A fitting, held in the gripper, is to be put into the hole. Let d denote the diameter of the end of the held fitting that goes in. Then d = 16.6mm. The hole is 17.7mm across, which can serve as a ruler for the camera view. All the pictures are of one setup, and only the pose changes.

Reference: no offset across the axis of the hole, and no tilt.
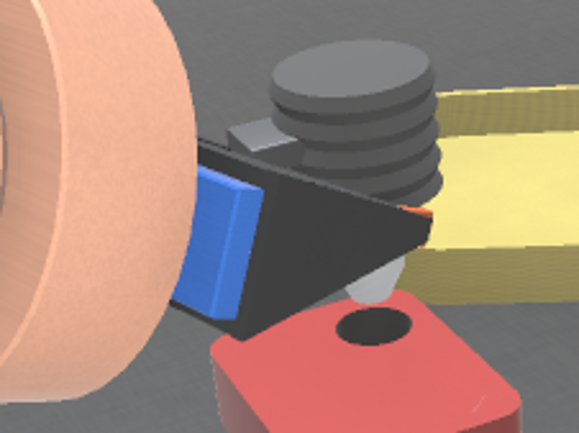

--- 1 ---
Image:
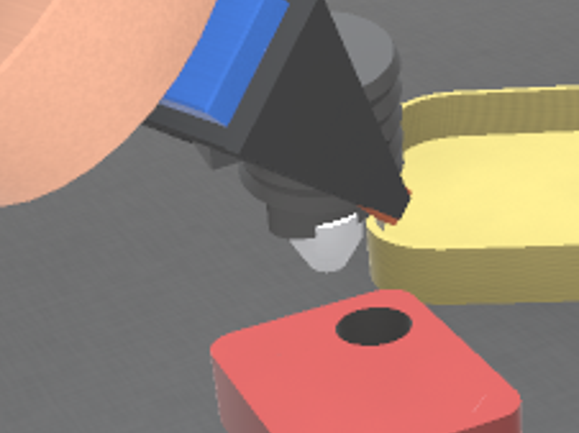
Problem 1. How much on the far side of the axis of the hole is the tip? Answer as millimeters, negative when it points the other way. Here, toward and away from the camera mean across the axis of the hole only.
+3
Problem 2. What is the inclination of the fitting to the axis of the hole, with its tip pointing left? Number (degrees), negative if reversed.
+2
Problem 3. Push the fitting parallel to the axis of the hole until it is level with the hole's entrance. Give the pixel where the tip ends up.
[334, 322]
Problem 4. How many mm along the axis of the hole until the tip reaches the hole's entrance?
16 mm

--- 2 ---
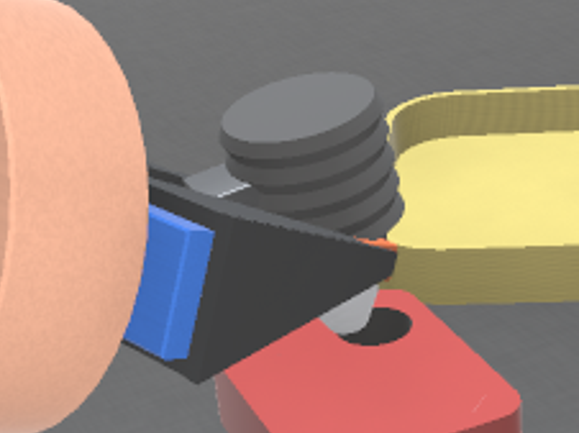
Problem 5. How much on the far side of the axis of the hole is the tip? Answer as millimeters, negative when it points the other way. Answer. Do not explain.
-2
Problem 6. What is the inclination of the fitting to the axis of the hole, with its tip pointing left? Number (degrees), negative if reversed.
-7
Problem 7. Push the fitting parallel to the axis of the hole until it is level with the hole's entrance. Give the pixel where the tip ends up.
[349, 333]
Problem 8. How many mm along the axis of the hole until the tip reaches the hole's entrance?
3 mm

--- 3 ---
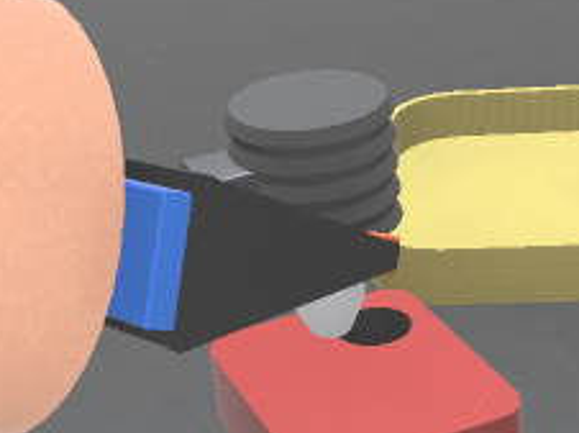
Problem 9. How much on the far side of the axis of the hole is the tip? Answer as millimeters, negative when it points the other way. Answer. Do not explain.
-9
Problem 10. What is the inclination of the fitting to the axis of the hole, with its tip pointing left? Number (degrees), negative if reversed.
0
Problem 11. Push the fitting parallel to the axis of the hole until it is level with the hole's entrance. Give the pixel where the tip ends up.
[333, 350]
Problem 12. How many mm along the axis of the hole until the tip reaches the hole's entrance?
6 mm

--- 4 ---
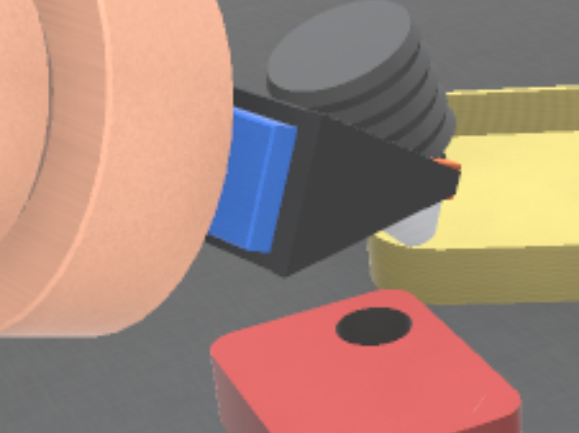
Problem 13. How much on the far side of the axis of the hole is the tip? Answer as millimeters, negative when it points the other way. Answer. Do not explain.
+19
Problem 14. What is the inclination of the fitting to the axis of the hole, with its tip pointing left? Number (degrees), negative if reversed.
-15
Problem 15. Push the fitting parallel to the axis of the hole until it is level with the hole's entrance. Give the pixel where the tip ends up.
[421, 281]
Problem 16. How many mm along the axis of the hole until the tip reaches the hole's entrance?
13 mm

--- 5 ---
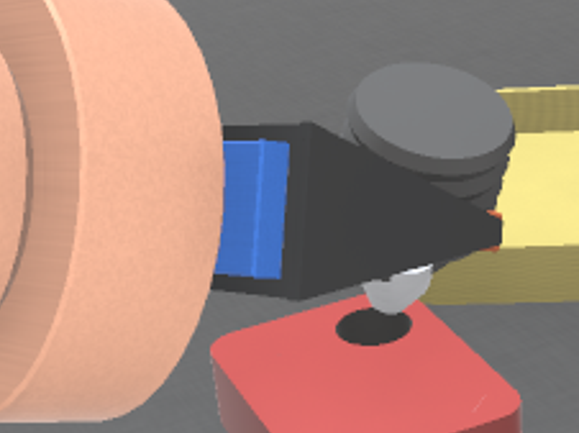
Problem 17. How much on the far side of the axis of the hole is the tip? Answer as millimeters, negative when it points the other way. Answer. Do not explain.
+4
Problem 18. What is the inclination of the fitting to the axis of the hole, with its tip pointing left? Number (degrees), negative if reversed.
+13
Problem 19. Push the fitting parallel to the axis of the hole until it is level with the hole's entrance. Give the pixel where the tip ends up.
[389, 316]
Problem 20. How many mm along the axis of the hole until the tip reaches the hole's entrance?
4 mm

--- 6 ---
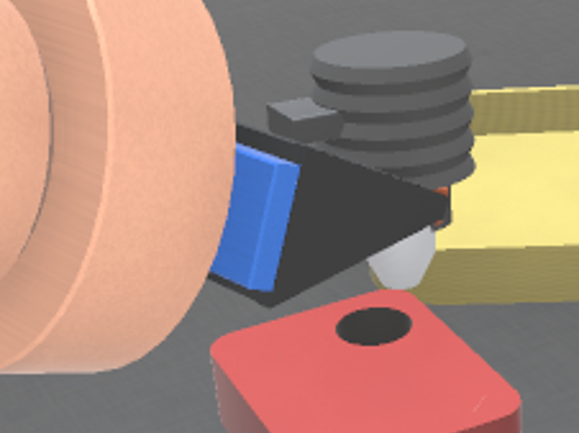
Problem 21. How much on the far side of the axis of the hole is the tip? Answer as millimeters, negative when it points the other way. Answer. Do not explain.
+6
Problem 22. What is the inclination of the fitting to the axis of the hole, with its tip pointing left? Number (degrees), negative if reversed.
+2
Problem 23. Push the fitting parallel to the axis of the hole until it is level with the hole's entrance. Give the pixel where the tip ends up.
[403, 309]
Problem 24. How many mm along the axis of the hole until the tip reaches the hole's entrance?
7 mm

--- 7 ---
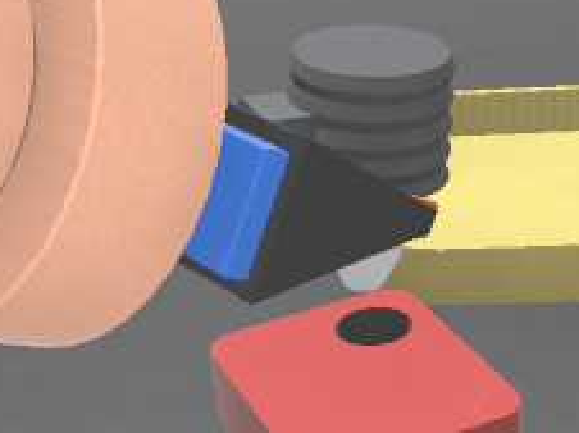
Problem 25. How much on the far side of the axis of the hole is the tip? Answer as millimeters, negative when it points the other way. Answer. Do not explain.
-1
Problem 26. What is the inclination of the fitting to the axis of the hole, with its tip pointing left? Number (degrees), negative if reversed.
+7
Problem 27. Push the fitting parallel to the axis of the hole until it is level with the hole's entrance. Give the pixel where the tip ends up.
[367, 329]
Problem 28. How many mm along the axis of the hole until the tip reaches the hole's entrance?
12 mm
